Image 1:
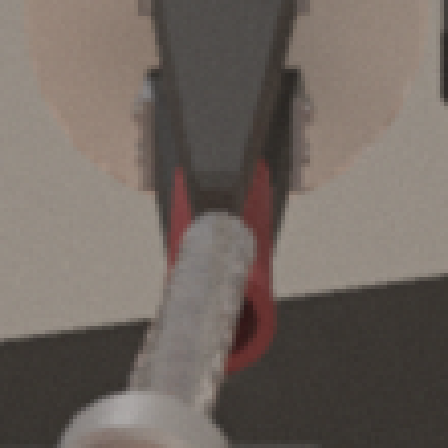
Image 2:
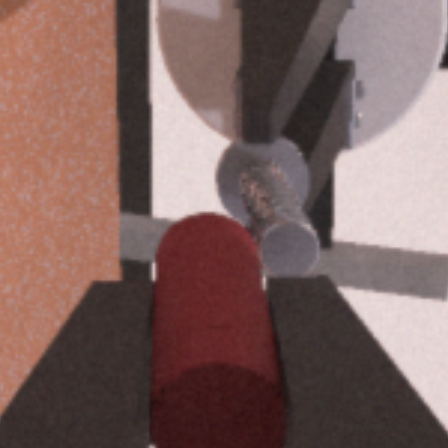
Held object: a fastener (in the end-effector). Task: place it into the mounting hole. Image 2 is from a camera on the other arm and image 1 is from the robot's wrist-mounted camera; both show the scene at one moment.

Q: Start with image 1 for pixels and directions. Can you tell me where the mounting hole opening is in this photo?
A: (218, 322)

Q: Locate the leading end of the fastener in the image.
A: (219, 245)

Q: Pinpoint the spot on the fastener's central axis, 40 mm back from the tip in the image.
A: (163, 420)

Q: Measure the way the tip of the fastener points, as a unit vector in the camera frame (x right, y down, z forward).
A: [0.17, -0.47, 0.87]

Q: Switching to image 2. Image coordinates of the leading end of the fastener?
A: (289, 250)

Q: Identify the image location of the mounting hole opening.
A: (207, 261)

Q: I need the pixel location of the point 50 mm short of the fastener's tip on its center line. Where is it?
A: (262, 181)

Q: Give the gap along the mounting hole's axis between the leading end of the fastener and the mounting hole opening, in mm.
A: 2.7 mm

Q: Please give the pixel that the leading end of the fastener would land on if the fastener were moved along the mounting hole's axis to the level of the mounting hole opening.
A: (291, 258)

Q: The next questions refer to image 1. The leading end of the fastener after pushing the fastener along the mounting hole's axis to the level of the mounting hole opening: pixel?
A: (219, 236)

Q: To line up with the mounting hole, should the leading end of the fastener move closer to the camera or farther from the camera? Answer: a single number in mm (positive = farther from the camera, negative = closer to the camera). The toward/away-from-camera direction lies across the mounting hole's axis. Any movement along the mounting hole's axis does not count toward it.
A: +10.4

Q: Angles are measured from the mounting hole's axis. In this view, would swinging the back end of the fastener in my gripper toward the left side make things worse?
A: Yes

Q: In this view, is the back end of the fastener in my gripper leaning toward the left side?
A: Yes

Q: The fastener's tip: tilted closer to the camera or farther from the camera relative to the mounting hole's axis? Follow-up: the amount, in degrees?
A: 0°

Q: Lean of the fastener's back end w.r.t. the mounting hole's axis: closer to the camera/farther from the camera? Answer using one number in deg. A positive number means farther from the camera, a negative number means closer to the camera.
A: 0

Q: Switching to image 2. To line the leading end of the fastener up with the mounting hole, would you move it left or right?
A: Left

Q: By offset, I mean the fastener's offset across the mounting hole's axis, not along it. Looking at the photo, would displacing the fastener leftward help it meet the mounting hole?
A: Yes
